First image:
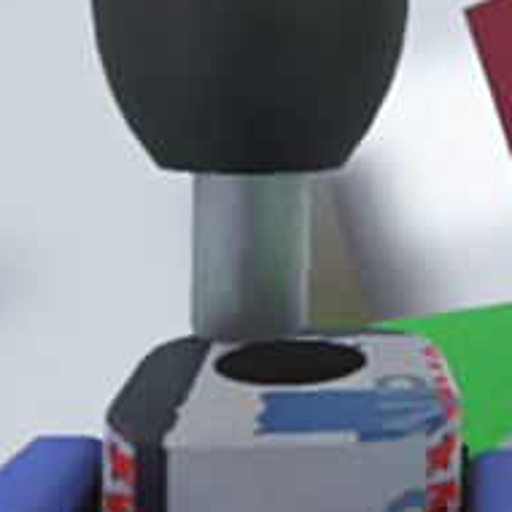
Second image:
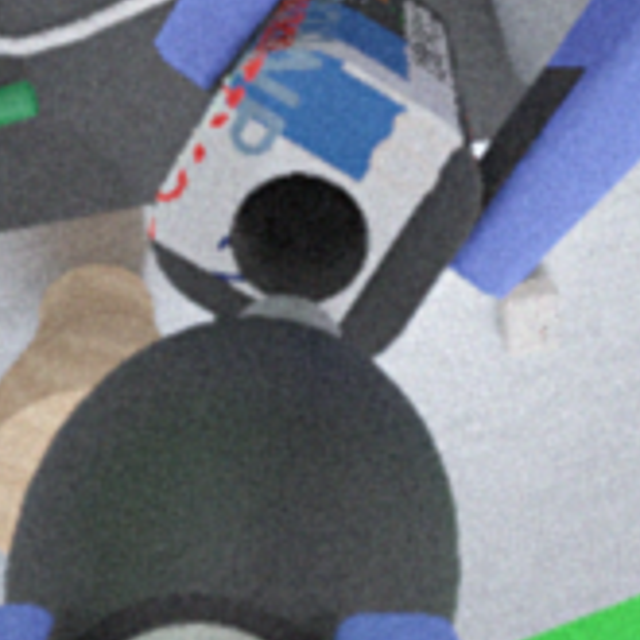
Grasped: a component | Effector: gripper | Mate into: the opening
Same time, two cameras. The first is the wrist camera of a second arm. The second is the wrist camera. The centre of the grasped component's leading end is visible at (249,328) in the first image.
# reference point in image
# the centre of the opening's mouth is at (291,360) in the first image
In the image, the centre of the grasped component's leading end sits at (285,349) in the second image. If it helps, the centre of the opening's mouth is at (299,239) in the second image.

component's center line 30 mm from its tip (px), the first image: (254,20)
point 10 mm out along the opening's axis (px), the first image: (292,244)
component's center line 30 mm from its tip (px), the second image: (245,531)
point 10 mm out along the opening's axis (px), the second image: (290,280)
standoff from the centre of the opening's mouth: 0.2 mm
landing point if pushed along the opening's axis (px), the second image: (286,348)
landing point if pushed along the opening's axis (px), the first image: (249,330)
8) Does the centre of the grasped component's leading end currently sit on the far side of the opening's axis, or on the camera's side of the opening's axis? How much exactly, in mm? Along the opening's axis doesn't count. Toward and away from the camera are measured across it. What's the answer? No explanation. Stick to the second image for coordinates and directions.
far side, 10.9 mm
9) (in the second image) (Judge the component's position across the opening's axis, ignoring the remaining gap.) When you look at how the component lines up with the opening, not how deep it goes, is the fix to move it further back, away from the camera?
No
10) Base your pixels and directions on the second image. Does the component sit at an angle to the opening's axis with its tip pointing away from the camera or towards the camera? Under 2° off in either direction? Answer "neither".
neither
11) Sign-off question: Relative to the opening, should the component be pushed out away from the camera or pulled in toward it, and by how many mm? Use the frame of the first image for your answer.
In toward the camera, 10.3 mm
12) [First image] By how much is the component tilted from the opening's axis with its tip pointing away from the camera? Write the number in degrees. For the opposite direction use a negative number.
0
